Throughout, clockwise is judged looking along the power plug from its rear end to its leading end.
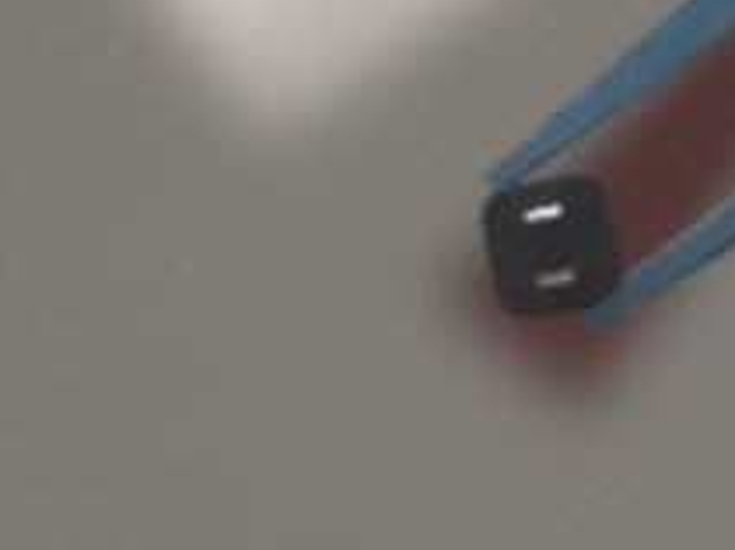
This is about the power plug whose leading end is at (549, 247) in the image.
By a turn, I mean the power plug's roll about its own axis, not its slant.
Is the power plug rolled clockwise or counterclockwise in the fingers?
counterclockwise
